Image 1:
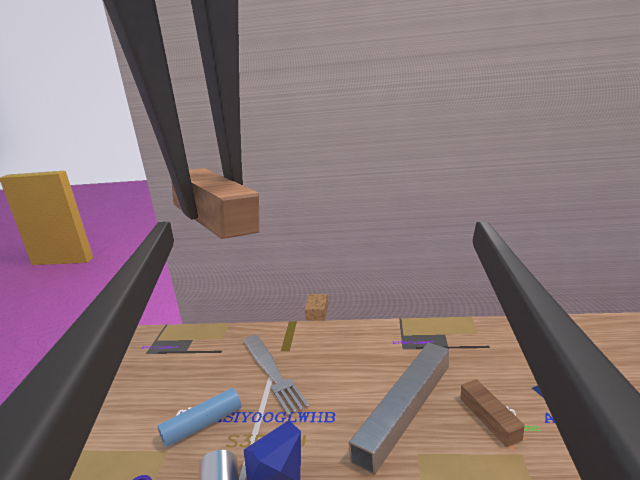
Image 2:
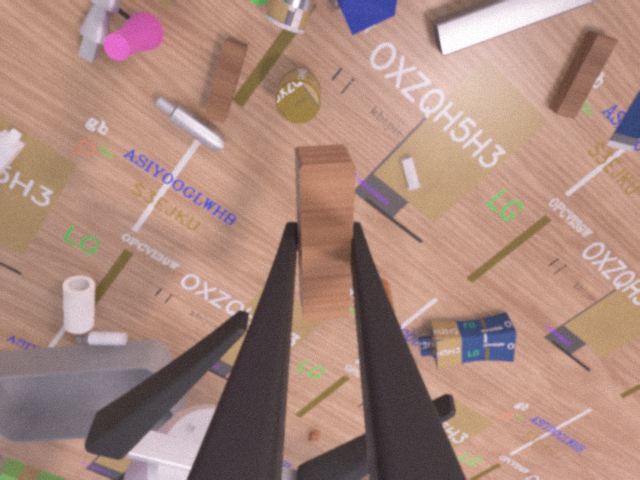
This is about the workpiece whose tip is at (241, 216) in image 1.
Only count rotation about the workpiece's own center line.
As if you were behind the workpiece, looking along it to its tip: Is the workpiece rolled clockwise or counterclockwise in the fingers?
counterclockwise
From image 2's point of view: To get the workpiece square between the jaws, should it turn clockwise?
yes
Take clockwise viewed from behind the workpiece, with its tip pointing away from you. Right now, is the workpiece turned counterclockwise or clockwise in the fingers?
counterclockwise
